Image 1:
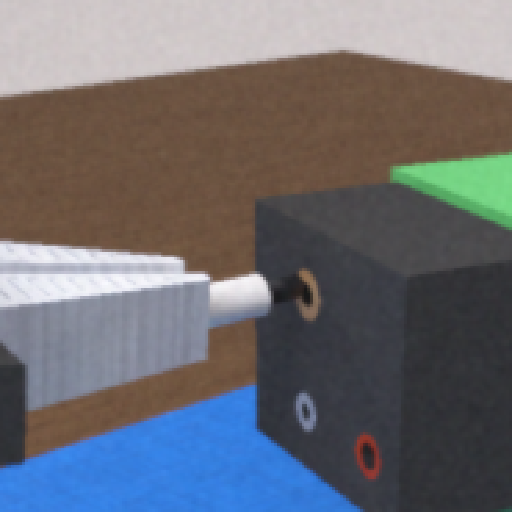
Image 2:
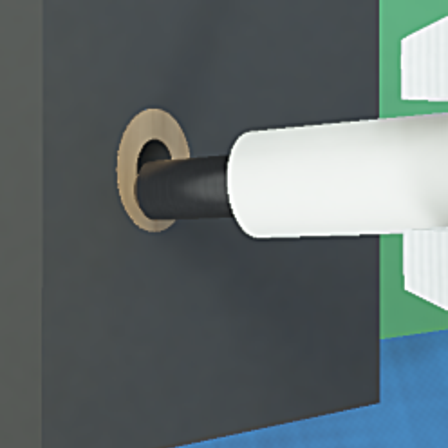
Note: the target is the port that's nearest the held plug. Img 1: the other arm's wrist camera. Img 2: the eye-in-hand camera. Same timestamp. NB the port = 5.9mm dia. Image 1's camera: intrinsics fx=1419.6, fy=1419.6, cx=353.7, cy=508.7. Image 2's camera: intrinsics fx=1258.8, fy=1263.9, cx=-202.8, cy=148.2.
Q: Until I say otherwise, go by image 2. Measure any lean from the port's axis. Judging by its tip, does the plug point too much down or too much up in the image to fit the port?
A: down
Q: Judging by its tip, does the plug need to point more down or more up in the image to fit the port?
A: up
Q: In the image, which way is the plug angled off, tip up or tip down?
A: Tip down
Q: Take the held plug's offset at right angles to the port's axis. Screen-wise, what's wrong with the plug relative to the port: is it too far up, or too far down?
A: It's too far down on the screen.
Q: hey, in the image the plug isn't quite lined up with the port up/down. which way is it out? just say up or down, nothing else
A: down
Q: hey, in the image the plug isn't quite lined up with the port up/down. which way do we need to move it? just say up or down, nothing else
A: up
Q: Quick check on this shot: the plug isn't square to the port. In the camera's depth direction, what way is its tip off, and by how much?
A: Toward the camera, 2°
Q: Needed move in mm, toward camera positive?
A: -2 mm
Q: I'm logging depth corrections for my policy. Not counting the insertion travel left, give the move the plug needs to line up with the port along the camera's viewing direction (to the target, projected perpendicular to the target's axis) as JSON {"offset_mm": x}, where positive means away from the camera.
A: {"offset_mm": 2}
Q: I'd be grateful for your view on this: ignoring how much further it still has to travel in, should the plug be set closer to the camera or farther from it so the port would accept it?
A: farther
